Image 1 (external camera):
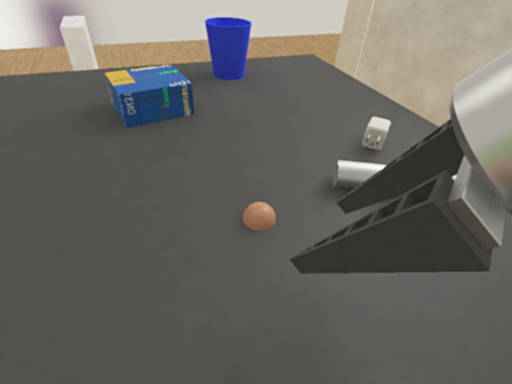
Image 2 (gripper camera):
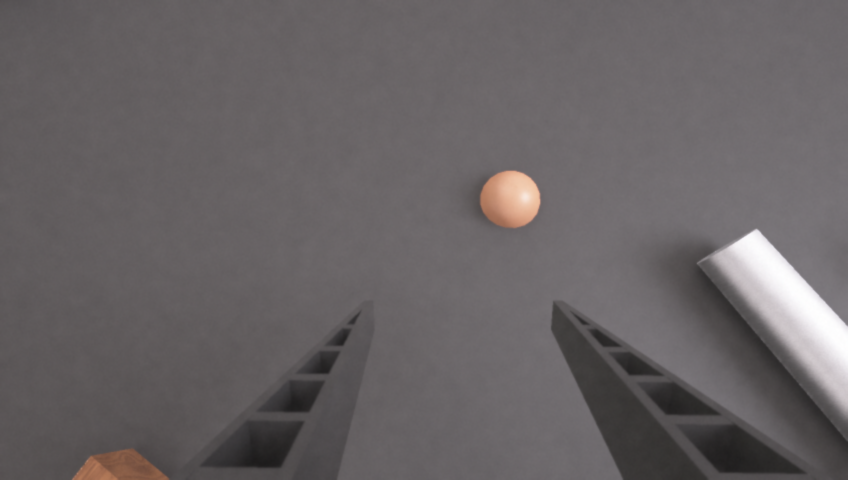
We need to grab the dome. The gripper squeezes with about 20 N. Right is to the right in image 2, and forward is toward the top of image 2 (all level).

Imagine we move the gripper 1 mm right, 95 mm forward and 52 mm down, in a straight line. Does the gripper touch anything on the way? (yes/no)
yes
